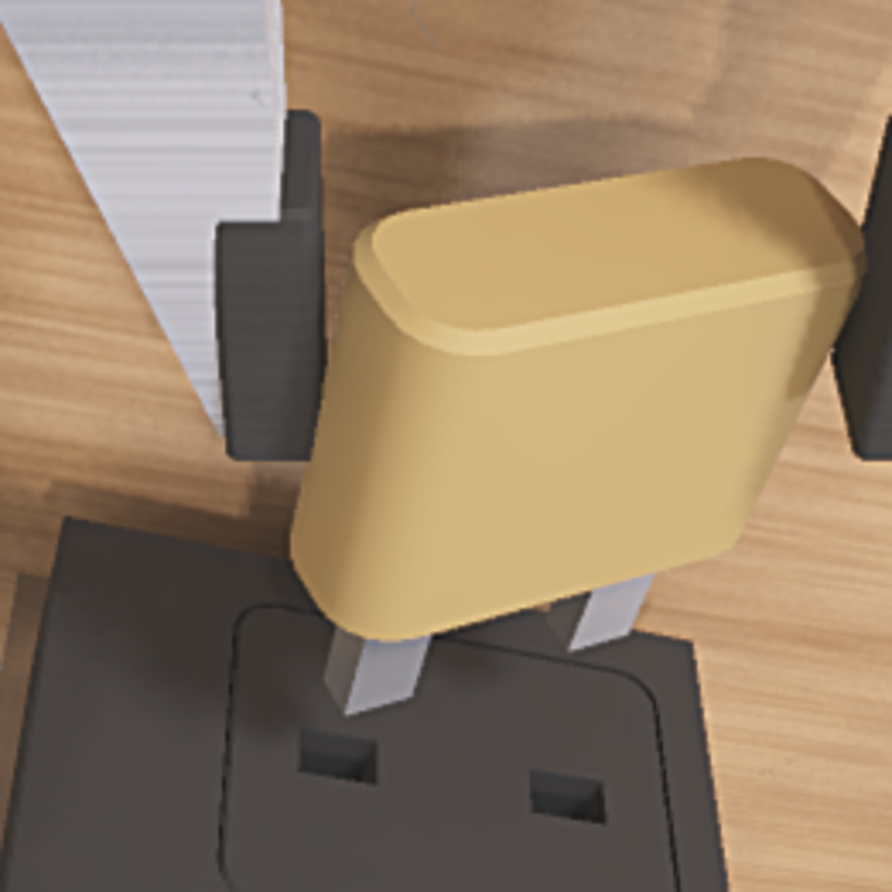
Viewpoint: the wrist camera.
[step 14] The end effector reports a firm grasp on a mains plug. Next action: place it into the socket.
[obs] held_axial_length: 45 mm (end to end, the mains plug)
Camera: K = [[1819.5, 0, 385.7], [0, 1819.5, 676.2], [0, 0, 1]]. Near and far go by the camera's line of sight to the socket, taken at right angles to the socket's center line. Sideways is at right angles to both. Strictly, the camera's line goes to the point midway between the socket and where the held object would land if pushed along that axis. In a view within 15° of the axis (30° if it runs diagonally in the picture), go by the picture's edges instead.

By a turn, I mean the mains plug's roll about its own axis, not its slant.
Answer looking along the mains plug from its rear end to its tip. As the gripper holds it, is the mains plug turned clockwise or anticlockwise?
Anticlockwise
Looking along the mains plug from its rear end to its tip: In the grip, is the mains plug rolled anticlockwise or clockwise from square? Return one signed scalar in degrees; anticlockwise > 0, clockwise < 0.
27
